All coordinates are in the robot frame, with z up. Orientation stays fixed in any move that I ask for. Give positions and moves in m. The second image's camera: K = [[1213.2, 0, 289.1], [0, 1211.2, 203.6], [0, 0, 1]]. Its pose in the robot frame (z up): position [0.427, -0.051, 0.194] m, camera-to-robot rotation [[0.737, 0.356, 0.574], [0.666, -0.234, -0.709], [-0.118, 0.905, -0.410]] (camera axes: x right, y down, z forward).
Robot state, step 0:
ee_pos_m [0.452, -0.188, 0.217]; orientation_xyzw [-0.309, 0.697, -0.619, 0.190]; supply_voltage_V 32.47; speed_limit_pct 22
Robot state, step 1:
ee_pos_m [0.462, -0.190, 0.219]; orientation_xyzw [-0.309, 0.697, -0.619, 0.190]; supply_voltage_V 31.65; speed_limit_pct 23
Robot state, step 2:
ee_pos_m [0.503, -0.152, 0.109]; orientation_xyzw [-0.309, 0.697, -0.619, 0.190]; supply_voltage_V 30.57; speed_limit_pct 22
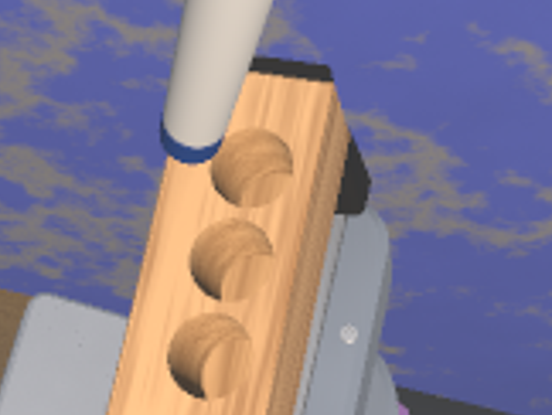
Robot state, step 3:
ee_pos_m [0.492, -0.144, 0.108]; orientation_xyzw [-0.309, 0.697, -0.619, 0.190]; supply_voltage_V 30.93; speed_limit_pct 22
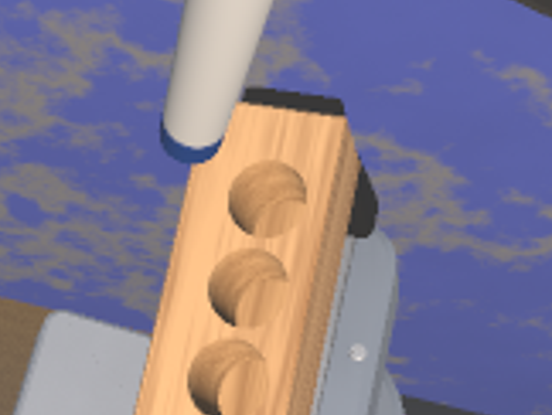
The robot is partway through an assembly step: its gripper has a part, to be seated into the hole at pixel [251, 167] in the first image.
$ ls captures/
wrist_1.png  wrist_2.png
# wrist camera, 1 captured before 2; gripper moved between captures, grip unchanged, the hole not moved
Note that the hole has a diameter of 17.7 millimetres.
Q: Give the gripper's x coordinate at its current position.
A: 0.492
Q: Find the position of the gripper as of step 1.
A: [0.462, -0.190, 0.219]
